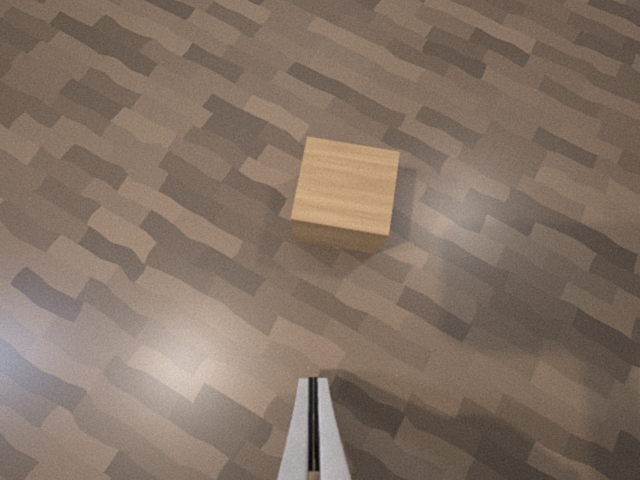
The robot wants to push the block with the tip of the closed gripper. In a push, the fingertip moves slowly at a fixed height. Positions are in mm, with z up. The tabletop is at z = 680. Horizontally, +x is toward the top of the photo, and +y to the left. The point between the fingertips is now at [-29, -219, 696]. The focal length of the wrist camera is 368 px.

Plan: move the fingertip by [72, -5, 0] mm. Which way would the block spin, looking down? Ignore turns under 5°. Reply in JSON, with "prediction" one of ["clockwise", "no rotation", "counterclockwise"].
{"prediction": "clockwise"}

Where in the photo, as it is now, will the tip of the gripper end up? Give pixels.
[325, 210]

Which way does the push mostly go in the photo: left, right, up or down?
up

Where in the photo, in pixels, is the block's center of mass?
[343, 198]

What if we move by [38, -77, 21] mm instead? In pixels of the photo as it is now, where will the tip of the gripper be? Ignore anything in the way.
[527, 282]

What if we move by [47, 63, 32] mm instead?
[124, 249]

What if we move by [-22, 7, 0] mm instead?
[293, 452]
